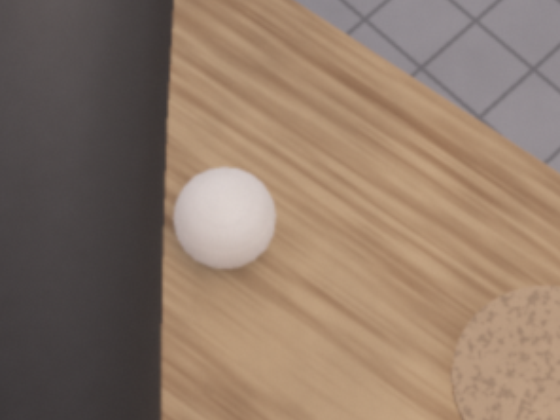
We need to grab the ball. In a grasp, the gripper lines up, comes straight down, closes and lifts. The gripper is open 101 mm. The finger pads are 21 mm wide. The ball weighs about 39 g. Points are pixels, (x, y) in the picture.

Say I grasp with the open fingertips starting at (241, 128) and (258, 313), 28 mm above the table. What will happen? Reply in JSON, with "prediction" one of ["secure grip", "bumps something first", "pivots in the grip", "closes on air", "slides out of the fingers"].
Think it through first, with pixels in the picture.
Way in: clear.
The fingers overlap it by 22 mm from their tips.
Width at the pads: 48 mm
Once gripped, the pads press on it about 15° from head-on.
Weight: about 39 g
Center of mass: (224, 218), 12 mm horizontally from the middle of where it's gripped
The pads can hold that.
Answer: {"prediction": "secure grip"}
